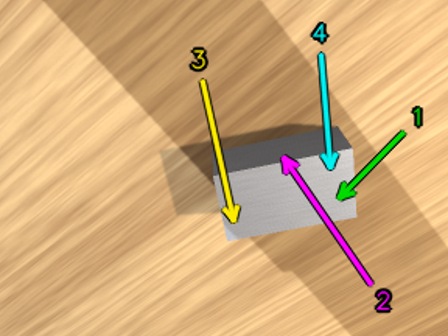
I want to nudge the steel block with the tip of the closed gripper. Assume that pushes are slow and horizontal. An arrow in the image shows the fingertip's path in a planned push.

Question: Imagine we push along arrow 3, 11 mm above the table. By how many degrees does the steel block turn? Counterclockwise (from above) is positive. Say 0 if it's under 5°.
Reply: 51

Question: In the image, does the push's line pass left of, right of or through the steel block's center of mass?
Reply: Left of it

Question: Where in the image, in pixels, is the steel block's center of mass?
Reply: (282, 183)

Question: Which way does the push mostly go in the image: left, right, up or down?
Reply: down

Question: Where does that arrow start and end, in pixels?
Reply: From (202, 81) to (233, 220)
